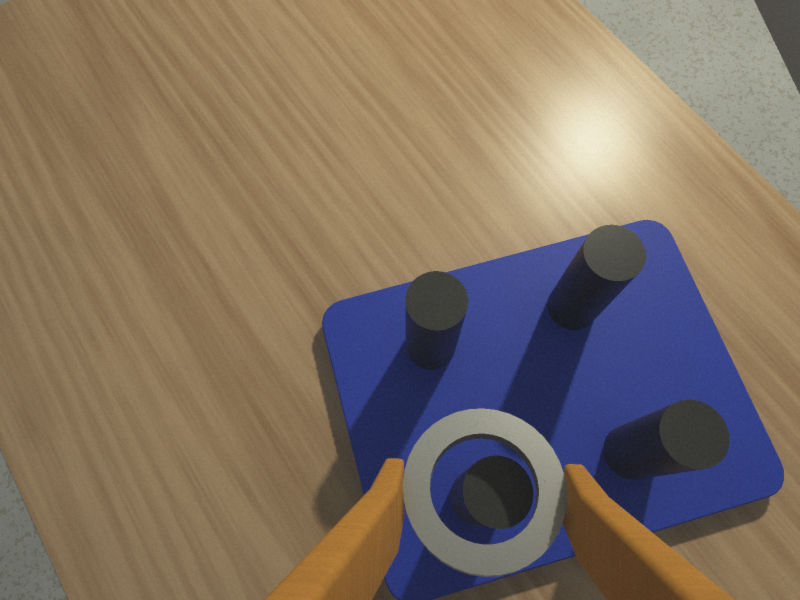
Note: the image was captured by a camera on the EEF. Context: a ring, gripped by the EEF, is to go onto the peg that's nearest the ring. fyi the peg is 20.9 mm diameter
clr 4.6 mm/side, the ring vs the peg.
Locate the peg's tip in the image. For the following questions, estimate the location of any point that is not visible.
(498, 491)

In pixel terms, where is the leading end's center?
(482, 490)

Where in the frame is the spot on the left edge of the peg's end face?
(462, 491)

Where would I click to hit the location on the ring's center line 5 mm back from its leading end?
(483, 487)

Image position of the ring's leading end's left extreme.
(404, 491)

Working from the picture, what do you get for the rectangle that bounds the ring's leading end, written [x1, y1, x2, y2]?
[404, 414, 563, 576]

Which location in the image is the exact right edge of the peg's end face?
(533, 491)

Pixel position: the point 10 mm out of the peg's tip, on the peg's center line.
(503, 490)

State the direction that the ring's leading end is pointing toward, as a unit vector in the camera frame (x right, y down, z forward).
[0.08, 0.47, 0.88]

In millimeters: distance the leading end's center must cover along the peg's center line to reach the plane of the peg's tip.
Can't tell exactly when looking along the axis: about 2 to 22 mm. A look from the side would help.

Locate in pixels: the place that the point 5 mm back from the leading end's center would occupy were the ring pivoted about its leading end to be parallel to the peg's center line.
(484, 489)

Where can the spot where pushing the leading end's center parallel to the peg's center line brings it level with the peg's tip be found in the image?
(480, 491)

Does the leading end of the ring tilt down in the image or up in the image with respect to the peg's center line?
Down

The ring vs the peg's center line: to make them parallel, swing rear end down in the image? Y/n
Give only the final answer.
Yes

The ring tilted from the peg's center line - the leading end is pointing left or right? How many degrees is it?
Right, 3.2°
